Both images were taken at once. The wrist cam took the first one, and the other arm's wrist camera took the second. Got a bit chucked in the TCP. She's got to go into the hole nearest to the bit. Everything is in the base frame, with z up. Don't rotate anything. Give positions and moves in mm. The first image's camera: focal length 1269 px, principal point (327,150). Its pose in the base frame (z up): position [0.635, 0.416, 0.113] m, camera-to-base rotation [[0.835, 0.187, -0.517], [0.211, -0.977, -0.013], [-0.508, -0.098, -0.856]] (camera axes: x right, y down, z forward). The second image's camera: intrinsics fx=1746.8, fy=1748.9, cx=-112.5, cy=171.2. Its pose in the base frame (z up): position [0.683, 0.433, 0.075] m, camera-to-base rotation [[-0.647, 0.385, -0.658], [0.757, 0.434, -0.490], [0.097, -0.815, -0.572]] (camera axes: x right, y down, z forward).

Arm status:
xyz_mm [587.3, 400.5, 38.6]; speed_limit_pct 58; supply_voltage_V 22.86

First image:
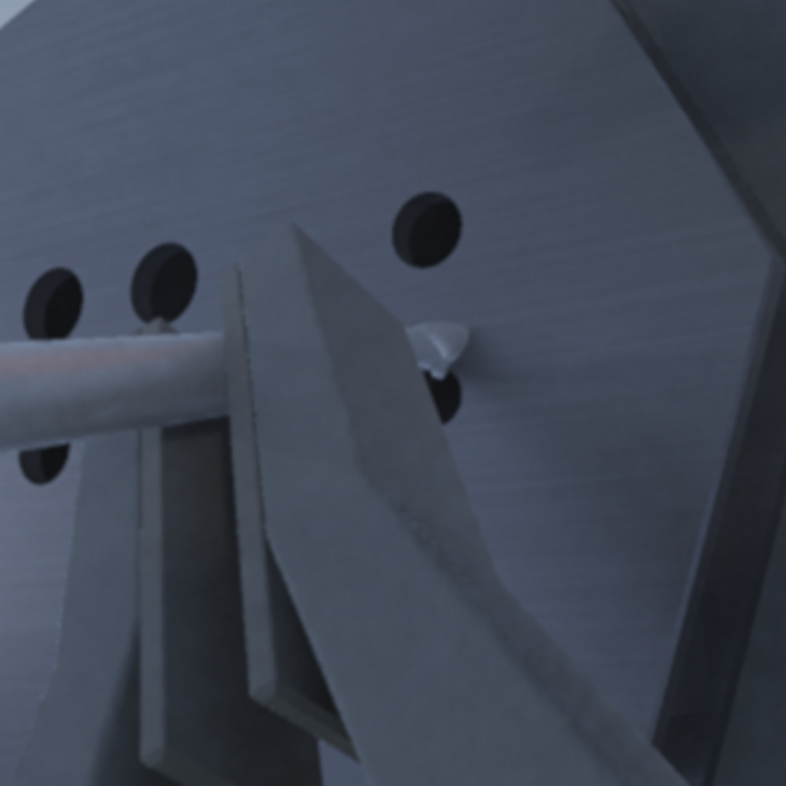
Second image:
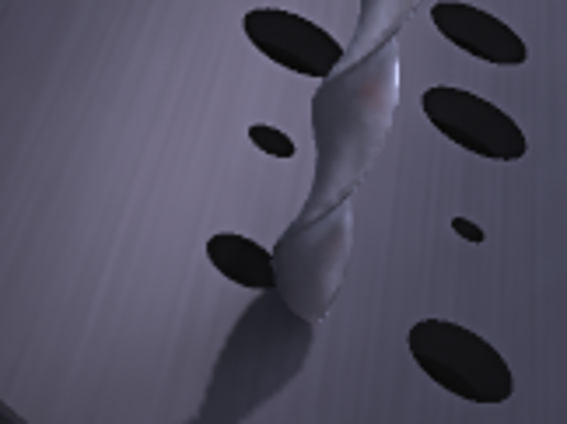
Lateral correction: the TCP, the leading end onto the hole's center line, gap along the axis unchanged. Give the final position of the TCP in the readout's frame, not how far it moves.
[587.1, 395.8, 39.6]
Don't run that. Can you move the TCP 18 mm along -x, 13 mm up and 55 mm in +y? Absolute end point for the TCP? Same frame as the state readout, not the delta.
[569.3, 455.5, 51.6]
